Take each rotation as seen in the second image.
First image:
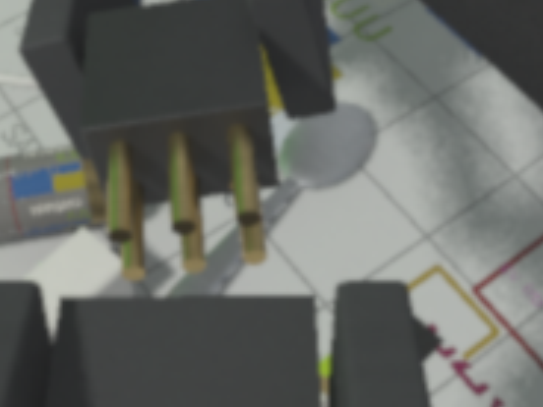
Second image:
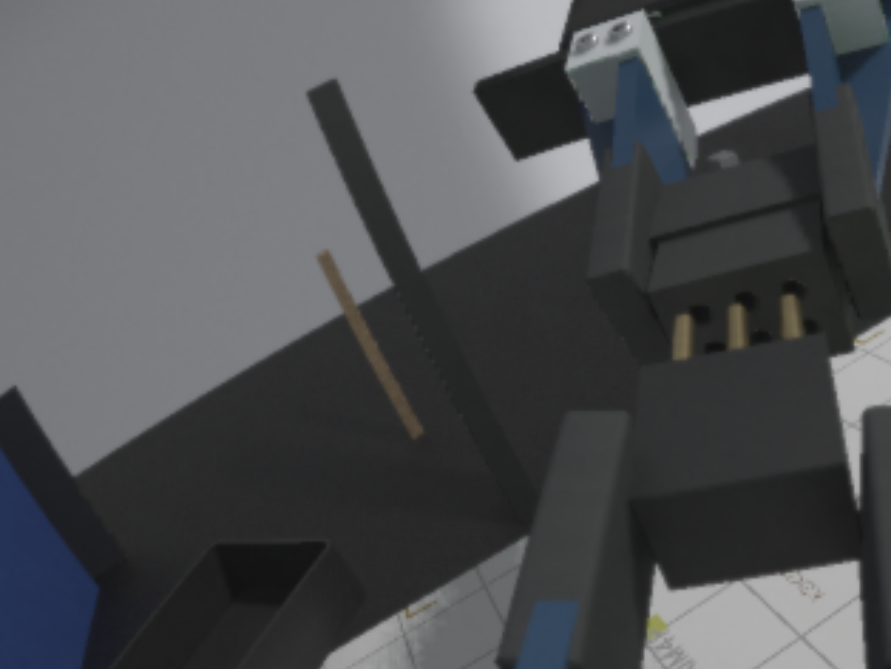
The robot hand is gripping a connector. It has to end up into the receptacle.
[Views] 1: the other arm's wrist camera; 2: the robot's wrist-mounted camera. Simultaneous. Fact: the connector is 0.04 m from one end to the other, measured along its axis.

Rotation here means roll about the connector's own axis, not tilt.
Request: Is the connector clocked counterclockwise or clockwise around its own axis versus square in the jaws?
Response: Counterclockwise
